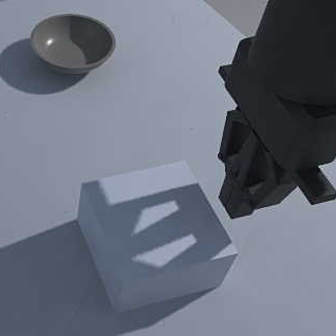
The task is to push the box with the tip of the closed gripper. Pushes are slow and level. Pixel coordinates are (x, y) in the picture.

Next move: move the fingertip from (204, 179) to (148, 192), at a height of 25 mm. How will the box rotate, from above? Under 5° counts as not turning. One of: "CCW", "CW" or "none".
CCW
